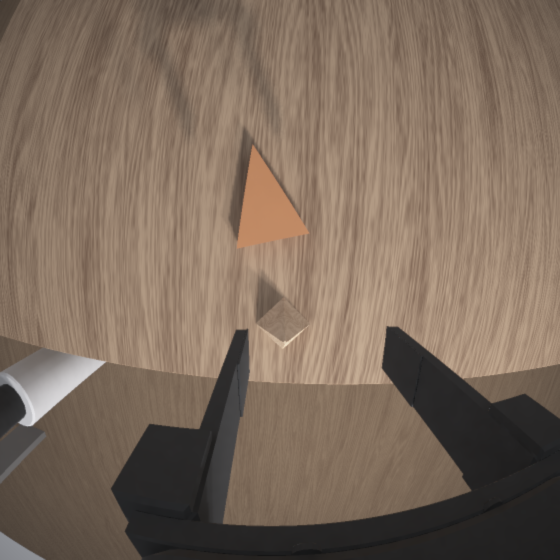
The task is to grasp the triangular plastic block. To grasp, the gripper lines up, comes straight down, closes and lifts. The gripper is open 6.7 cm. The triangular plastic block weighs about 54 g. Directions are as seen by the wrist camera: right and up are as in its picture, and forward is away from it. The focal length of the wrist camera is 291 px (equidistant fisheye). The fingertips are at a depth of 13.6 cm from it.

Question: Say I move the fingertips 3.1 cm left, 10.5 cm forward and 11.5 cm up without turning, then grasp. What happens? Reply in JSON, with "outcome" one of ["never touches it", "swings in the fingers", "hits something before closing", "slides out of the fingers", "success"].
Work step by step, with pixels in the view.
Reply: Open fingertips: (226, 186) and (304, 186)
Their height above the table: 1.2 cm
Way in: clear.
The fingers overlap it by 1.1 cm from their tips.
Width at the pads: 3.4 cm
Once gripped, the pads press on it about 20° from head-on.
Weight: about 54 g
Center of mass: (266, 208), 2.0 cm horizontally from the middle of where it's gripped
The pads can hold that.
Answer: {"outcome": "success"}

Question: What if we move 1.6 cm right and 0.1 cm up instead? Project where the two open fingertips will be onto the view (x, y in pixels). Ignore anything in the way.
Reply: (283, 348) and (412, 343)

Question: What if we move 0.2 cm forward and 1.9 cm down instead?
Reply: (250, 385) and (380, 380)

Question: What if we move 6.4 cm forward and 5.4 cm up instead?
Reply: (258, 251) and (353, 251)

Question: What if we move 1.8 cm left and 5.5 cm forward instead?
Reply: (231, 330) and (330, 330)

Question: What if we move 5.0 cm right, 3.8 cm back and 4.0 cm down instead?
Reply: (368, 463) and (494, 434)

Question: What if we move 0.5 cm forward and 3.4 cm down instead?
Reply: (251, 411) and (375, 405)

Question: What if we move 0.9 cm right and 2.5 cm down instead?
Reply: (268, 399) and (396, 392)

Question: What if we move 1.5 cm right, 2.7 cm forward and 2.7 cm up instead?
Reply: (279, 292) and (392, 291)
